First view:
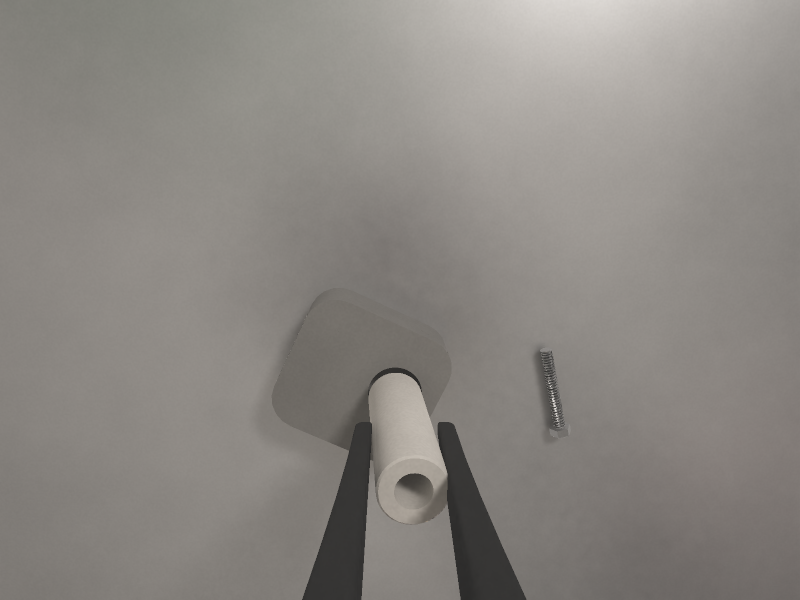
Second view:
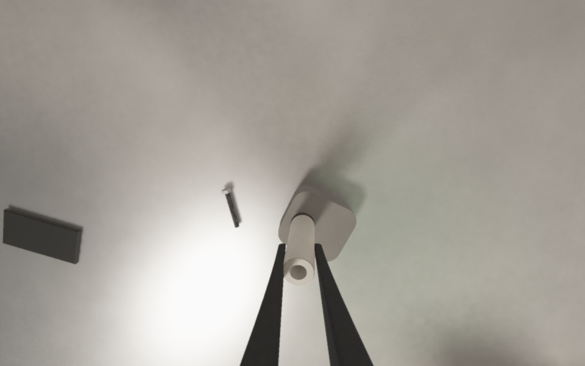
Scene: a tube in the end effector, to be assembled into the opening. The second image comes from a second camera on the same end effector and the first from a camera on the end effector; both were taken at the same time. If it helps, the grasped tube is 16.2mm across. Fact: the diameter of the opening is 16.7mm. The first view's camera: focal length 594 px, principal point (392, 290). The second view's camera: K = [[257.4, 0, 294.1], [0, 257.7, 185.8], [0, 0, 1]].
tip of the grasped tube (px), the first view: (395, 398)
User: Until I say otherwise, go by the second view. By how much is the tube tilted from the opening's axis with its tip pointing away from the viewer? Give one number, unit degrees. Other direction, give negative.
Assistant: -1
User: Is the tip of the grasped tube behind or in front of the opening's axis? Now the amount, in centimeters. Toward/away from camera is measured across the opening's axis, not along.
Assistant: 0.0 cm
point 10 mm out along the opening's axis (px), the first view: (396, 406)
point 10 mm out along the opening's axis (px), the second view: (302, 229)
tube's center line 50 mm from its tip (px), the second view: (298, 267)
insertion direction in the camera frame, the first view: [-0.03, -0.21, 0.98]
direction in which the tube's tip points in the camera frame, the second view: [0.07, -0.27, 0.96]
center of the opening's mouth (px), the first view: (394, 393)
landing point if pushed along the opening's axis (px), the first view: (394, 393)
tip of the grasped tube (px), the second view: (302, 225)
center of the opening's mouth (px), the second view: (302, 223)
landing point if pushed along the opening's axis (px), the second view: (302, 223)
